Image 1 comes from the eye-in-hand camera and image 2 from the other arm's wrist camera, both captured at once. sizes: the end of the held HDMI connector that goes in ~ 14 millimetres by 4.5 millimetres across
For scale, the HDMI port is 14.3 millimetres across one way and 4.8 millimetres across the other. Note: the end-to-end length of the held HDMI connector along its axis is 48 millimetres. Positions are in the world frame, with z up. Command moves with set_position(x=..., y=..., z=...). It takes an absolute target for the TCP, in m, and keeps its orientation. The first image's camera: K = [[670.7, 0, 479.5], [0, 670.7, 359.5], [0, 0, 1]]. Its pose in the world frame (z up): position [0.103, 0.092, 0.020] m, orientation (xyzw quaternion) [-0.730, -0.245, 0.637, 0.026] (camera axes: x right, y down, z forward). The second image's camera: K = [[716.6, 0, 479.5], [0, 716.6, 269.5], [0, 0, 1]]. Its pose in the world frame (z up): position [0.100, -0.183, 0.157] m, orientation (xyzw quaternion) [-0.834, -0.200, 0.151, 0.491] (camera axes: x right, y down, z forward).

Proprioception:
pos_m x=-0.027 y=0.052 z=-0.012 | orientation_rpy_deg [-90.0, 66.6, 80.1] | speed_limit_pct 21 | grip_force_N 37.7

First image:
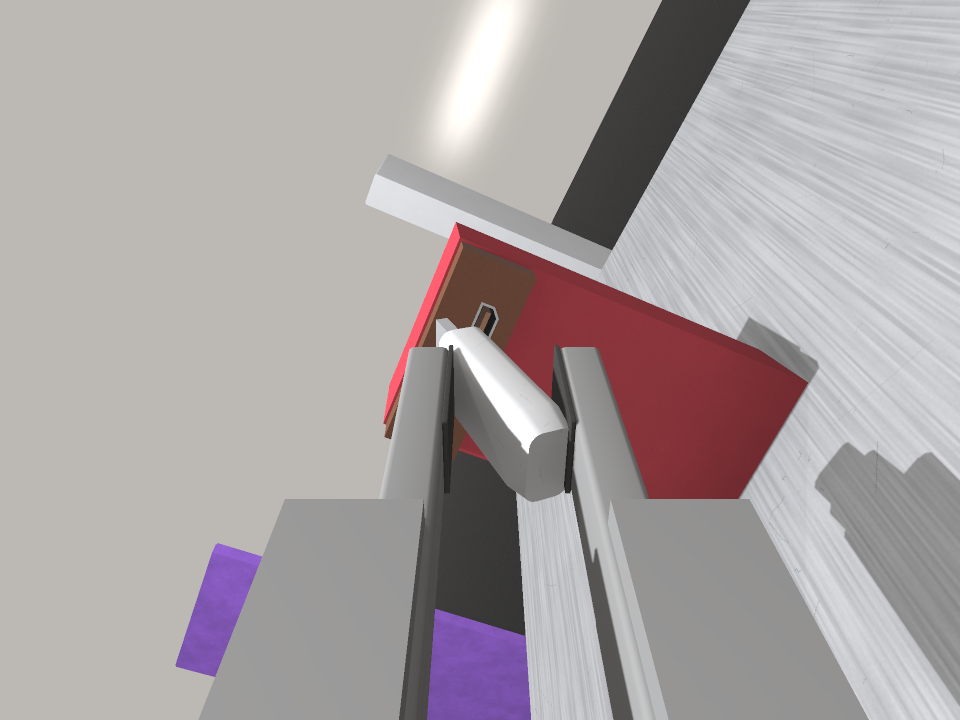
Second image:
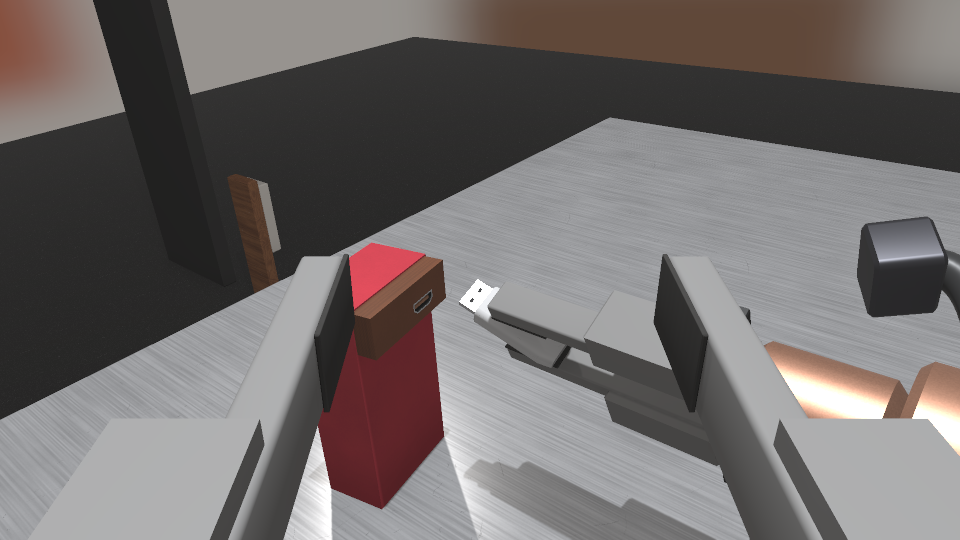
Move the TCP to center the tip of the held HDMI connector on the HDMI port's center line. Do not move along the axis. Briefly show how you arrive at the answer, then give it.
Now at x=-0.027 y=0.052 z=-0.012
Move by x=0.000 y=0.000 z=-0.011
x: -0.027 + 0.000 = -0.027
y: 0.052 + 0.000 = 0.052
z: -0.012 - 0.011 = -0.023
Answer: set_position(x=-0.027, y=0.052, z=-0.023)
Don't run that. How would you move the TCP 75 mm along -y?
set_position(x=-0.027, y=-0.023, z=-0.012)
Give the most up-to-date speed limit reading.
21%
